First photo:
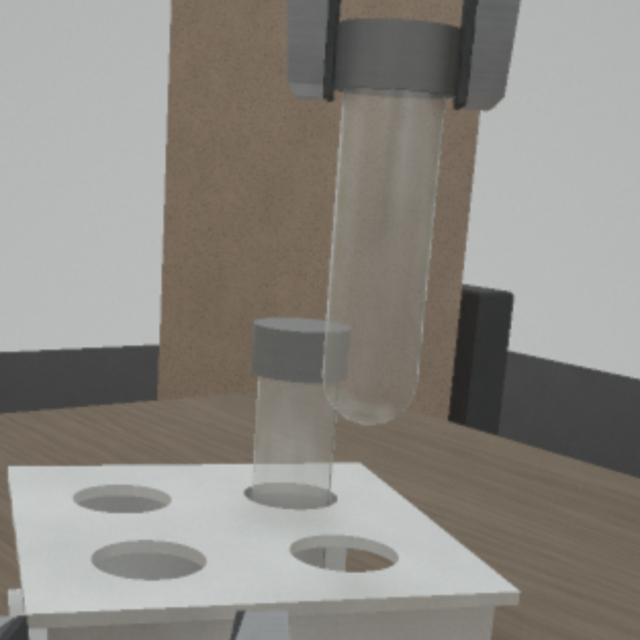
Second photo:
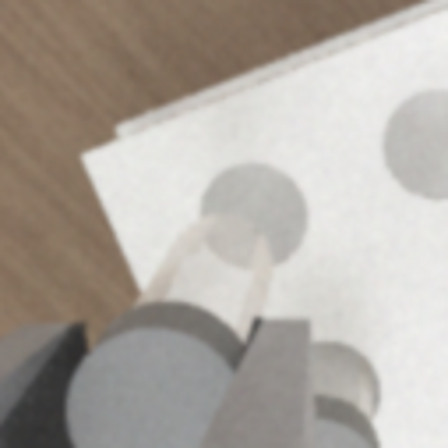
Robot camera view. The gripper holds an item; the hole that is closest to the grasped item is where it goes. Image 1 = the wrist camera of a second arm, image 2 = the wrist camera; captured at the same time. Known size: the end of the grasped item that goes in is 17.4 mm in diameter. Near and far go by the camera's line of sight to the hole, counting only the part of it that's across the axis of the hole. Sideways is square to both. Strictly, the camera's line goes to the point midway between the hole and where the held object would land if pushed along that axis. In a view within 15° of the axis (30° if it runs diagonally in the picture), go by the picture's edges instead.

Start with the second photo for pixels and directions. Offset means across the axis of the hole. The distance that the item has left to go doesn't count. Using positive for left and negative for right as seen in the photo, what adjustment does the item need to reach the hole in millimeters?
-1.9 mm
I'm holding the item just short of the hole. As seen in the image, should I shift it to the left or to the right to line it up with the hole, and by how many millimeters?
To the right, 1.9 mm
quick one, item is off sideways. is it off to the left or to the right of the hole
to the left
